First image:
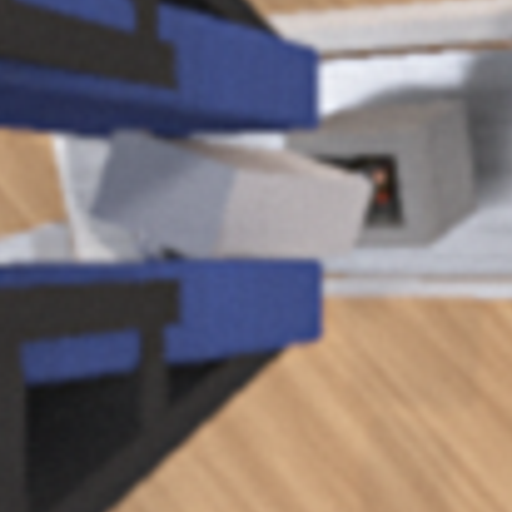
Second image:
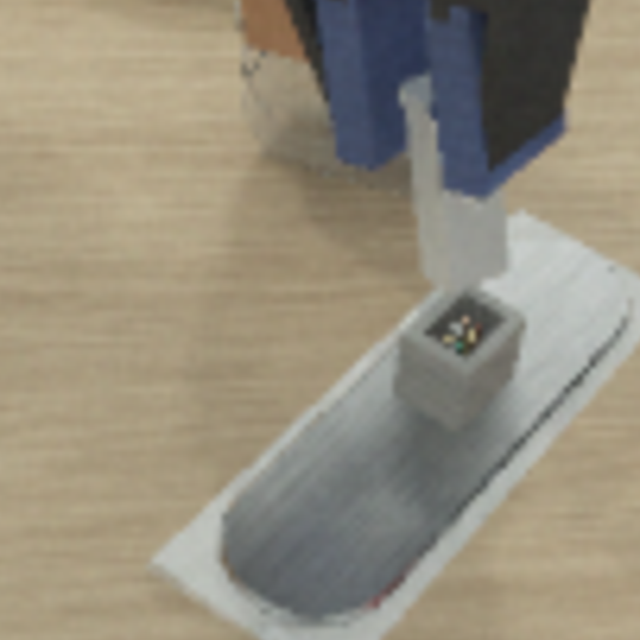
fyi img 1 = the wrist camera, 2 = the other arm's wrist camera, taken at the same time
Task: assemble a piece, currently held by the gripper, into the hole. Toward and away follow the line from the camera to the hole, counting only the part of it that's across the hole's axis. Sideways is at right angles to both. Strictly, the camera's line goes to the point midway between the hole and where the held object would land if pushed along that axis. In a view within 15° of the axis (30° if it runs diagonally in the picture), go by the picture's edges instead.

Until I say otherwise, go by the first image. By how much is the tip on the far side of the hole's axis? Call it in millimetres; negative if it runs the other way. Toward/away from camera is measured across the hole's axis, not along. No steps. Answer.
-1.2
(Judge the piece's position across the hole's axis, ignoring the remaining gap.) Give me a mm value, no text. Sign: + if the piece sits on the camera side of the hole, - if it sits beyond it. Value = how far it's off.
1.2
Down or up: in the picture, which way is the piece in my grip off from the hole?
up
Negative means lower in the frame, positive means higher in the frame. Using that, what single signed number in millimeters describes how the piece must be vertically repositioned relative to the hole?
-0.9 mm
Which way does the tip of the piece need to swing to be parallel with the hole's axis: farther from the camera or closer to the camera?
closer
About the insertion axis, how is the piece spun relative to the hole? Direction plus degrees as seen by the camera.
CW 20.5°
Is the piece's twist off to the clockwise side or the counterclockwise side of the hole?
clockwise
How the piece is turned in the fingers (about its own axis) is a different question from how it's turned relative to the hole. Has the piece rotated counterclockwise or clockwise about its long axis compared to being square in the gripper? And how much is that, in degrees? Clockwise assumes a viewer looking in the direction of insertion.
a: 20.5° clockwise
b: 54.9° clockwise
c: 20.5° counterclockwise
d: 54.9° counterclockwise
a
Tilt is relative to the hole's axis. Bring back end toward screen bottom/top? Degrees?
Toward screen bottom, 13.3°
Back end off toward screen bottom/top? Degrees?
Toward screen top, 13.3°
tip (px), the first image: (319, 202)
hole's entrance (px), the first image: (354, 192)
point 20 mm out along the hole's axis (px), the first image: (245, 259)
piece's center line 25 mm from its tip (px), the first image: (178, 194)
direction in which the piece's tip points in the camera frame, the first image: [0.43, -0.04, 0.90]
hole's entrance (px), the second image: (465, 324)
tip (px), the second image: (467, 275)
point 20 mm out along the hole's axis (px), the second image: (484, 214)
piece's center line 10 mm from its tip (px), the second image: (460, 207)
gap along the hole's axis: 7.9 mm
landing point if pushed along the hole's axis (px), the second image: (459, 316)
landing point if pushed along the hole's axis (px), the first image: (358, 178)
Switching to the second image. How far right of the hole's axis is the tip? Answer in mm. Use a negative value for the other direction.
-0.9
